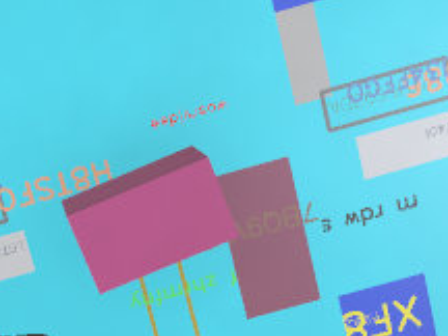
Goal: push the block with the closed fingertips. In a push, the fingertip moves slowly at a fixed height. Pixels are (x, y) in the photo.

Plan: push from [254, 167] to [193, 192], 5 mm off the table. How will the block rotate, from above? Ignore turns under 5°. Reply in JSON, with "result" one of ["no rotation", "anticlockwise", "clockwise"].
{"result": "no rotation"}
